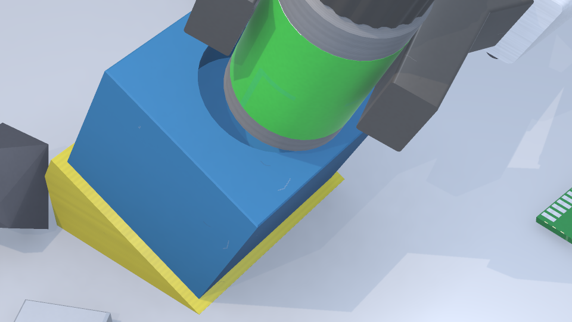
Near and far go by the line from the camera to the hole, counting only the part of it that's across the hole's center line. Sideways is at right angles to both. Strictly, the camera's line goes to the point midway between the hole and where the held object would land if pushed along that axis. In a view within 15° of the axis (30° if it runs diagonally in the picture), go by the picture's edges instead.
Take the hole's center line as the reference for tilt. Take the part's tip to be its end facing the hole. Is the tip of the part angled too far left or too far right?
Too far right
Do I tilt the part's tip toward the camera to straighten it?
Yes.
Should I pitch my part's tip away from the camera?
No.
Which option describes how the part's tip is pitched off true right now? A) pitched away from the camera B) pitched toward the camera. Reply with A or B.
A
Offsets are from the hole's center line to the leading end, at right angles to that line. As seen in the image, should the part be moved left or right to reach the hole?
Left
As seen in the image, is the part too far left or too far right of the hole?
Too far right
